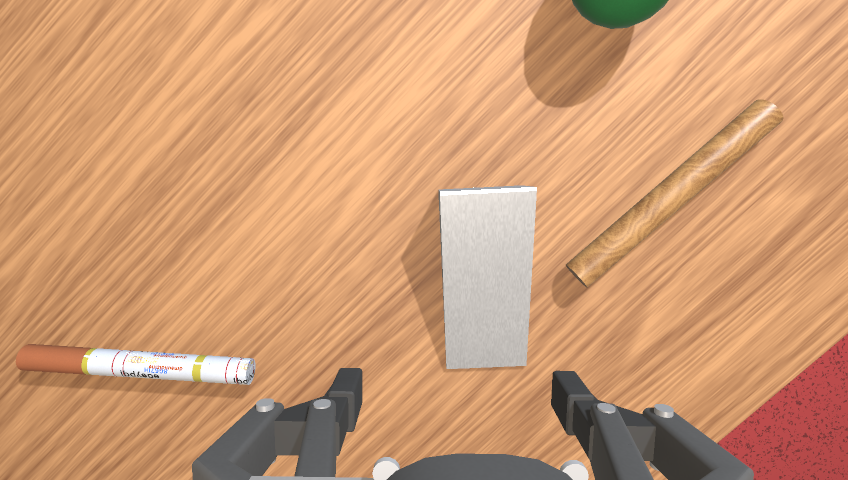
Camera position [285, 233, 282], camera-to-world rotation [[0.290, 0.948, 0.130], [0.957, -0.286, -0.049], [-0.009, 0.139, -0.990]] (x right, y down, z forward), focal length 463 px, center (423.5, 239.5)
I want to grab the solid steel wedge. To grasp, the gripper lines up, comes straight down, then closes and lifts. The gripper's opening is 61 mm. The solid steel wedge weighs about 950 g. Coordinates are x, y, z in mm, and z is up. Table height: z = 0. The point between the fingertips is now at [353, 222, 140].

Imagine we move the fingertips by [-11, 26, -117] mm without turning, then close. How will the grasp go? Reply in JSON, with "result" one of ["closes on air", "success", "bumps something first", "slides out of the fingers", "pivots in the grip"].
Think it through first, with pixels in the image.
Open fingertips: [429, 262] and [536, 264]
Their height above the table: 24 mm
Way in: clear.
The fingers overlap it by 4 mm from their tips.
Width at the pads: 50 mm
Once gripped, the pads press on it about 5° from head-on.
Weight: about 950 g
Center of mass: [484, 257], 2 mm horizontally from the middle of where it's gripped
The pads can hold that.
Answer: {"result": "success"}

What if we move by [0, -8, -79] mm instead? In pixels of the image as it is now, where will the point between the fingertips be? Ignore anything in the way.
[431, 319]

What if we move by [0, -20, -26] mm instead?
[403, 370]

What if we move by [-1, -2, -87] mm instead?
[443, 309]

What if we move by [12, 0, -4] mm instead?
[466, 415]
